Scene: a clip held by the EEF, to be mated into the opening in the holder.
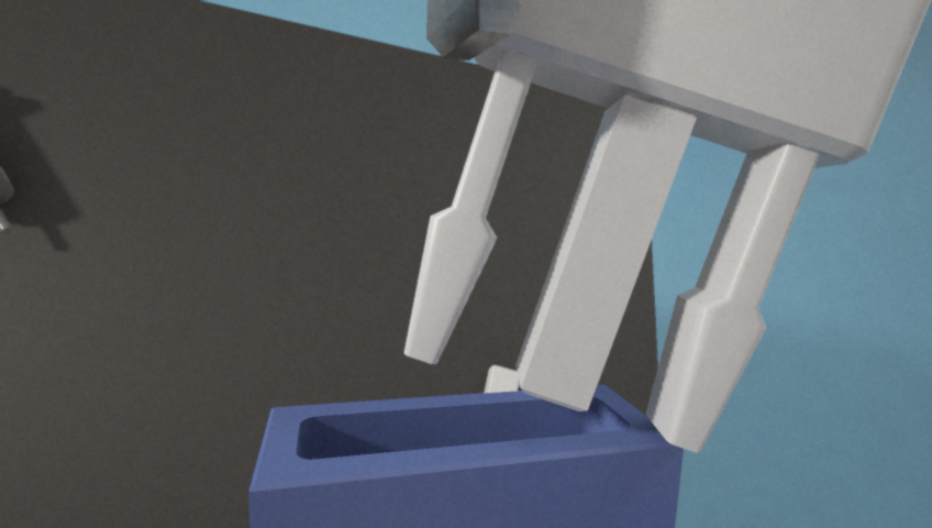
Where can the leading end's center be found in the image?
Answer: (547, 390)

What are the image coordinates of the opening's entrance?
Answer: (469, 423)

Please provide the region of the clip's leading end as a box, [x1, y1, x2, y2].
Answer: [403, 335, 702, 454]

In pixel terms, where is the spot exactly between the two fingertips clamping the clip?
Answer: (661, 71)

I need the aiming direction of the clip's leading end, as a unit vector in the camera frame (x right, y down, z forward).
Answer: [-0.31, 0.94, 0.11]

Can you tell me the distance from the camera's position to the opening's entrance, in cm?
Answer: 5.4 cm

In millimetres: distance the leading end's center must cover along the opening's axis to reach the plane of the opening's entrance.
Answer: 4 mm

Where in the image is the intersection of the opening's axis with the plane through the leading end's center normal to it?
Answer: (471, 384)

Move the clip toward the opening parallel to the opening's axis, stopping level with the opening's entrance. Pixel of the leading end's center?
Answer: (544, 430)

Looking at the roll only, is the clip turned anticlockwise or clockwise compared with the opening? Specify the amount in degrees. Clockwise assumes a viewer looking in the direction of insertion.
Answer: Clockwise, 17 deg

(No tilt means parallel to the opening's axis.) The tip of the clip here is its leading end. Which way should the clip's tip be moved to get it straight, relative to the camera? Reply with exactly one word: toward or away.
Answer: away

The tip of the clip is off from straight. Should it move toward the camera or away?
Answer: away

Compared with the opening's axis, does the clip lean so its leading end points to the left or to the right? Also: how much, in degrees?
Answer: Left, 16 deg

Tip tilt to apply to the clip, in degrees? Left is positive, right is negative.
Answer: -16°
